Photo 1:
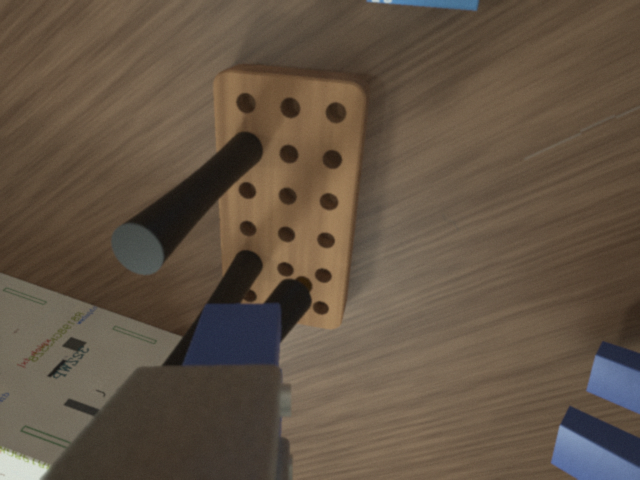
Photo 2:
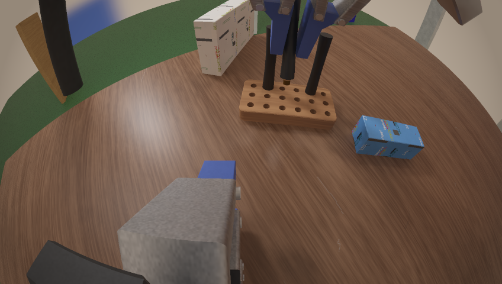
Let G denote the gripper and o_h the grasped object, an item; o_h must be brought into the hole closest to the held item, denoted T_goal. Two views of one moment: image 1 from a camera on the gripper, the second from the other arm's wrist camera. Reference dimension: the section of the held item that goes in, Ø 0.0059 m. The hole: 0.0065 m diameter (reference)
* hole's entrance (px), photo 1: [326, 240]
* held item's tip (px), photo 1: [304, 283]
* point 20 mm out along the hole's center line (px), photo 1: [314, 271]
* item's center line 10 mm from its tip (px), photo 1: [288, 303]
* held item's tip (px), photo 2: [286, 84]
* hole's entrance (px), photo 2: [282, 107]
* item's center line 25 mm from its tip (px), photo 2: [289, 55]
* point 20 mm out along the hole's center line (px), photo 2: [285, 91]
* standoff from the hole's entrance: 2.72 cm
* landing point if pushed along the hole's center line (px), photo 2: [282, 106]
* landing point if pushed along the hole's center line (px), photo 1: [321, 240]
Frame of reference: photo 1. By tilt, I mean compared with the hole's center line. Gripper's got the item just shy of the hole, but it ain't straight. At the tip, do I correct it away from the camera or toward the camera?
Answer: Away
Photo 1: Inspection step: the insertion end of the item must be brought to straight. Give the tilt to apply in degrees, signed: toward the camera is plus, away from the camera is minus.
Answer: -6°
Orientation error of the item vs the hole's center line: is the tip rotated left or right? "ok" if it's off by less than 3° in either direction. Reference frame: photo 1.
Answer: right
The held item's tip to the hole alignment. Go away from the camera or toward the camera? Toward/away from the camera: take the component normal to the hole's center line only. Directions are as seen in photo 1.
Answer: toward
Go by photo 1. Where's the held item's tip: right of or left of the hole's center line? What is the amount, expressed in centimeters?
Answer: left, 0.16 cm
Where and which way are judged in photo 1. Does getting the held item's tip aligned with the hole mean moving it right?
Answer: yes
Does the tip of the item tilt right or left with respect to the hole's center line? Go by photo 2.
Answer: right
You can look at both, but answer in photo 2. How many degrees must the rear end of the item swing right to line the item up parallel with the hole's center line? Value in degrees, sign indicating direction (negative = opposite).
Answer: 4
